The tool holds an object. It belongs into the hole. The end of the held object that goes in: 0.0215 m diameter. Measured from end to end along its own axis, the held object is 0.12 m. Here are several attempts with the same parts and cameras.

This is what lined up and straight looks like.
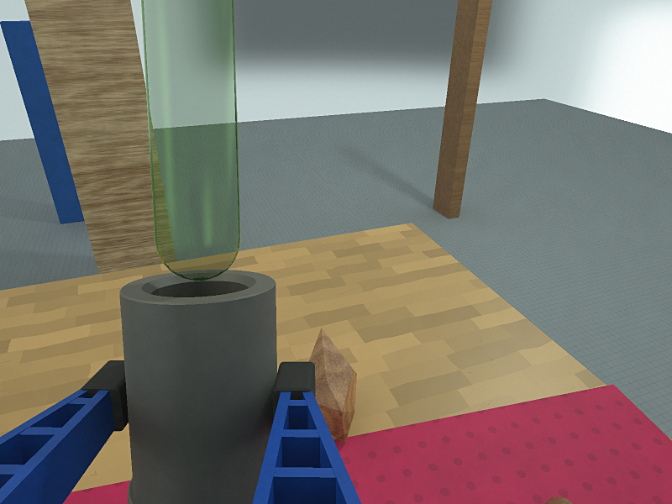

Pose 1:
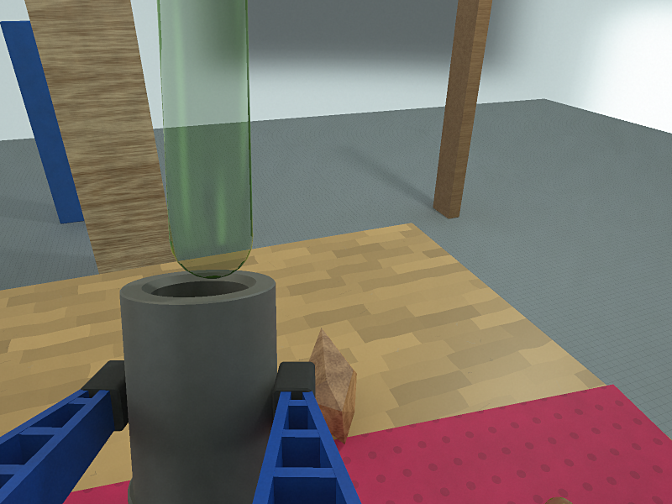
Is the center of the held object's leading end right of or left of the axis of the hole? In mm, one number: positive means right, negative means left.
3.3
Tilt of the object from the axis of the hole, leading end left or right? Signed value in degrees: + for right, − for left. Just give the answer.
-0.1
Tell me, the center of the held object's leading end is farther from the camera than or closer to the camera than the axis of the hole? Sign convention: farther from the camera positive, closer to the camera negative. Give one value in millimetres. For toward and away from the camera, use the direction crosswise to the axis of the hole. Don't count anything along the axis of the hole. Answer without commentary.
1.1

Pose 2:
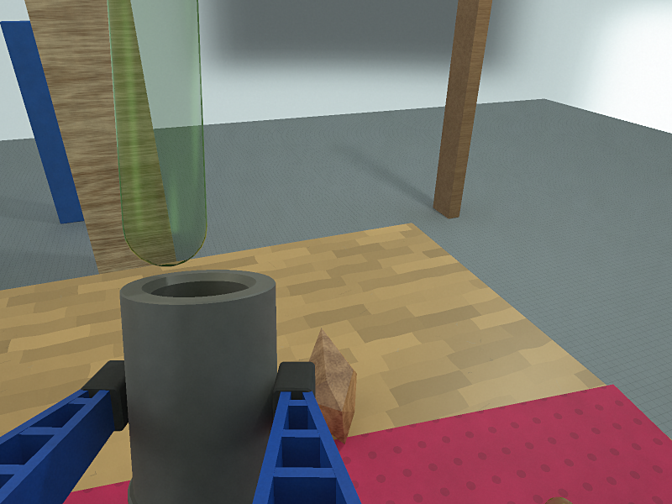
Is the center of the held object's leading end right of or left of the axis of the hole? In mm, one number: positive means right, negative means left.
-8.1
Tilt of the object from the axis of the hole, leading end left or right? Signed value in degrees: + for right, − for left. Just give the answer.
0.0
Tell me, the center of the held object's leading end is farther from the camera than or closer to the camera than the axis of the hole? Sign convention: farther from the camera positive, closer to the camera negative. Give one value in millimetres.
7.1

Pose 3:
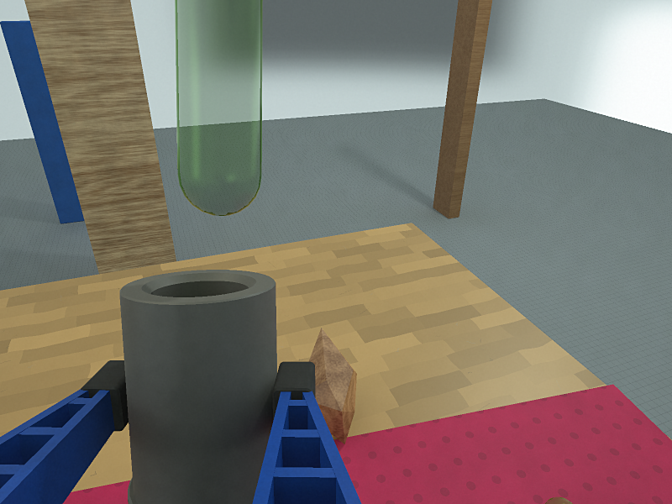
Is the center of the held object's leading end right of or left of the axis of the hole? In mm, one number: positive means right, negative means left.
5.8
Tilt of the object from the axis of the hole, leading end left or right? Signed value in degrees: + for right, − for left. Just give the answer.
-1.7
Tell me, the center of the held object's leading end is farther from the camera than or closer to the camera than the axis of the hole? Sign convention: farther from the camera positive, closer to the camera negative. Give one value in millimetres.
1.9

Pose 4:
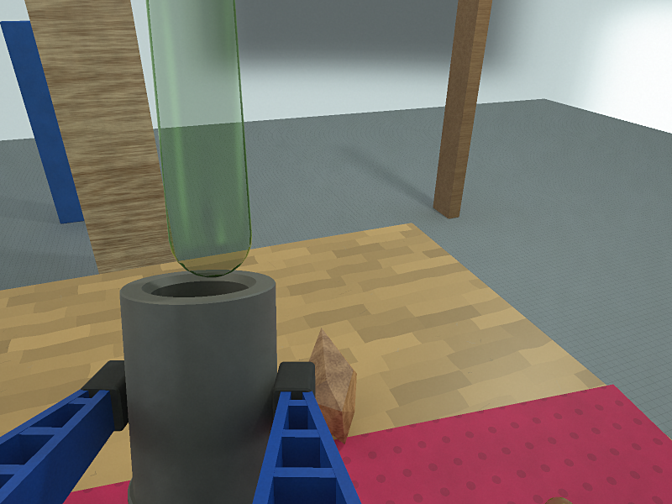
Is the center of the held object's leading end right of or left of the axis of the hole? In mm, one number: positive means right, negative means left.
3.6
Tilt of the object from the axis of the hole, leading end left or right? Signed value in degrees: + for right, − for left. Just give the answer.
2.4
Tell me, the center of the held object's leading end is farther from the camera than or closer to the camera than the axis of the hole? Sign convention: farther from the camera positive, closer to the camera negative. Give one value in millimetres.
1.4

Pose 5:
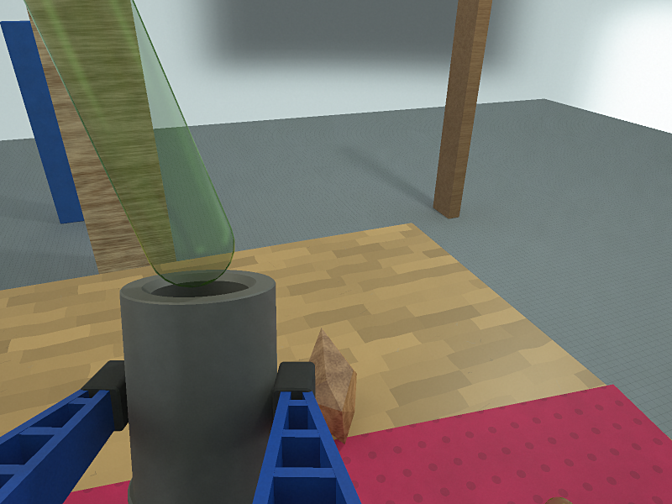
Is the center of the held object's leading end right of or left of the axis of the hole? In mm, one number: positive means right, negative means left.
1.9
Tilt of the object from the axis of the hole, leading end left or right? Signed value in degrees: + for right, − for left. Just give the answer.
20.9
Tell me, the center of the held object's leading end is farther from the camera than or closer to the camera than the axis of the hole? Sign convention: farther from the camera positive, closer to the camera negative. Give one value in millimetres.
-5.9
